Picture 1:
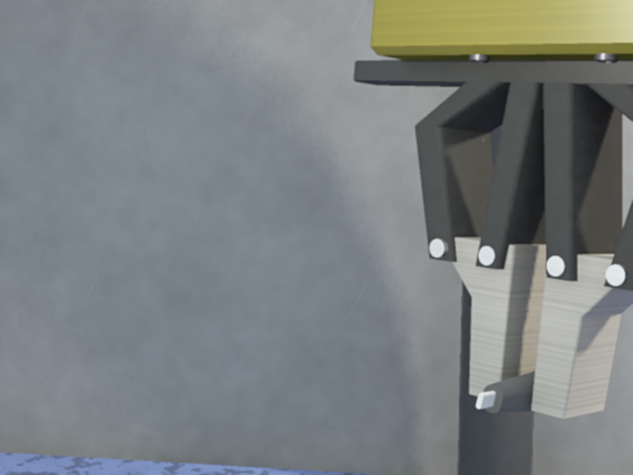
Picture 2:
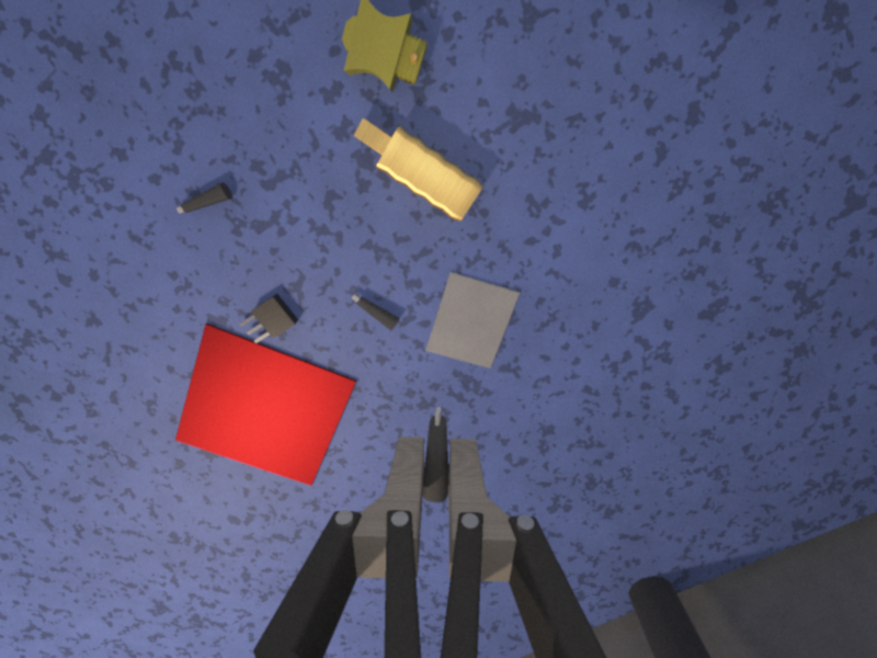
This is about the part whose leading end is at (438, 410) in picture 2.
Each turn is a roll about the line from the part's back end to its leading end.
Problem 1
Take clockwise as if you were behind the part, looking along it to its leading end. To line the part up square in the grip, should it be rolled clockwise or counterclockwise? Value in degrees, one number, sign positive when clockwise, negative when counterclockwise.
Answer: +10
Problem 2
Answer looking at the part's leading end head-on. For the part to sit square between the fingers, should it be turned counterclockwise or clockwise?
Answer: counterclockwise
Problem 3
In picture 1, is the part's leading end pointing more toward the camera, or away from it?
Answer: toward
